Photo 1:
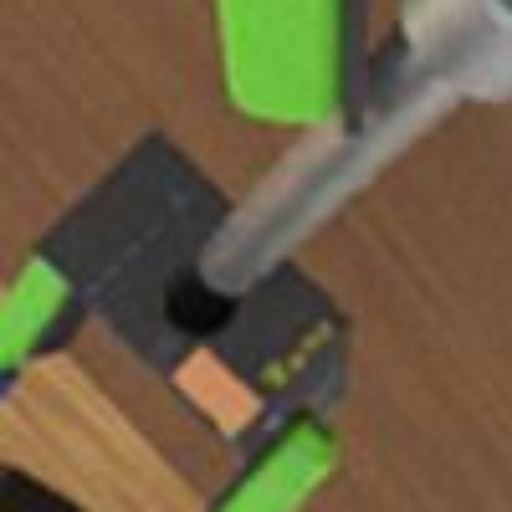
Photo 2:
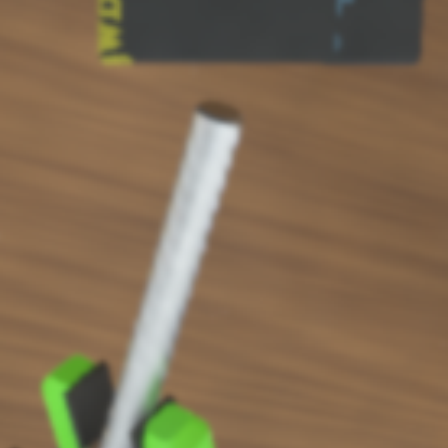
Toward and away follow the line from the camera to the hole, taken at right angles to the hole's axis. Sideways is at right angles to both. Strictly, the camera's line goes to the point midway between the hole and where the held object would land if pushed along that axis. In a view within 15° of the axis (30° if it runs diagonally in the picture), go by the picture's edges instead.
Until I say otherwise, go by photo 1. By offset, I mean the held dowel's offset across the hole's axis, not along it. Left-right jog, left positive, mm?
3.8 mm

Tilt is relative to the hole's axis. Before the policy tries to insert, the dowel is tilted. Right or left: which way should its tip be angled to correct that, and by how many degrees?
Right, 18.0 degrees

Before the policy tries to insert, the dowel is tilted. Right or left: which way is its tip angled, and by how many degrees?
Left, 18.0 degrees
